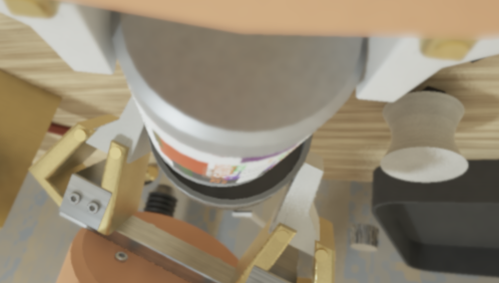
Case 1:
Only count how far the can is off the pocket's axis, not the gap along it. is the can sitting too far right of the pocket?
no
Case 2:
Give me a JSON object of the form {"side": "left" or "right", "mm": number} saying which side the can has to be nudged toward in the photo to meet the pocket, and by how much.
{"side": "right", "mm": 3.3}
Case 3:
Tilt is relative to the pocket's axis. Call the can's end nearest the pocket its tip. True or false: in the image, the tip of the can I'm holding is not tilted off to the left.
False
